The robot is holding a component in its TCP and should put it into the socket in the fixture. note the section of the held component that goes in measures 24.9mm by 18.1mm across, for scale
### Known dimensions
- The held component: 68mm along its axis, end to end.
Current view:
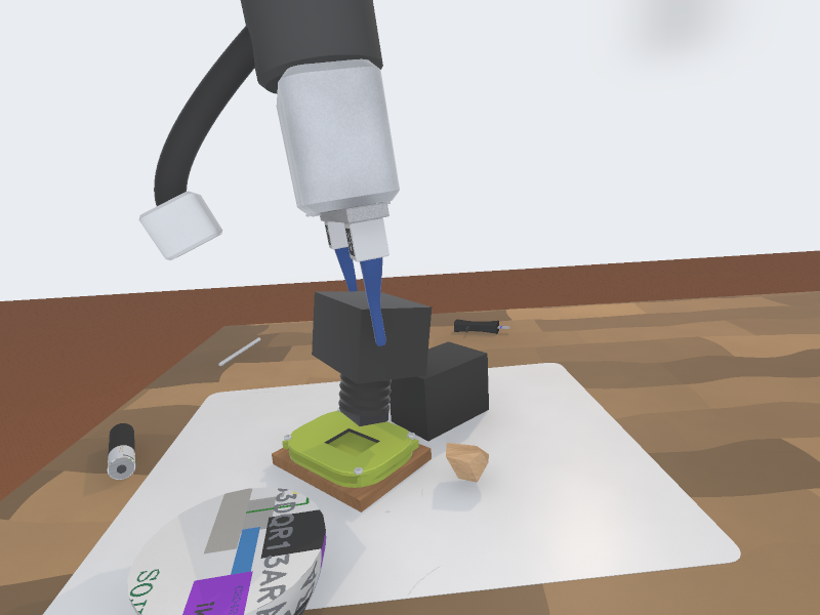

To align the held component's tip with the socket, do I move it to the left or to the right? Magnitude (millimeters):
7.8 mm left
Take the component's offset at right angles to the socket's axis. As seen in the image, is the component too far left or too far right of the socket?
Too far right
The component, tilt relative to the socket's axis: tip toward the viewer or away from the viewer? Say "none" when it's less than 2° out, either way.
Toward
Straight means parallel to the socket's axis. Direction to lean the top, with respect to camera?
Toward the camera.
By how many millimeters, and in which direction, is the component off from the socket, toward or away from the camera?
2.1 mm away from the camera
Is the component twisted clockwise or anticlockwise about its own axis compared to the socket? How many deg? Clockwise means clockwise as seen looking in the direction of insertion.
16° clockwise
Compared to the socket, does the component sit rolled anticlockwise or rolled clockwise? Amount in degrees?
16° clockwise
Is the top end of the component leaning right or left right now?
Right
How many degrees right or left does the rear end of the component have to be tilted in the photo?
9° left.
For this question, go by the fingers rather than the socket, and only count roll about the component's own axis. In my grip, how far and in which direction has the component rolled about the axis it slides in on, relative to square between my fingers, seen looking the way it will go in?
18° counterclockwise
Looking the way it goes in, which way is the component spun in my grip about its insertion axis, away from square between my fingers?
Counterclockwise
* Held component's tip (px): (363, 416)
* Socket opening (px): (352, 441)
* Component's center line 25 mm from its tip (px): (365, 374)
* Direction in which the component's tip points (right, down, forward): [-0.08, 0.98, 0.16]
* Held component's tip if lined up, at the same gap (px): (349, 420)
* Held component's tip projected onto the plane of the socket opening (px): (365, 437)
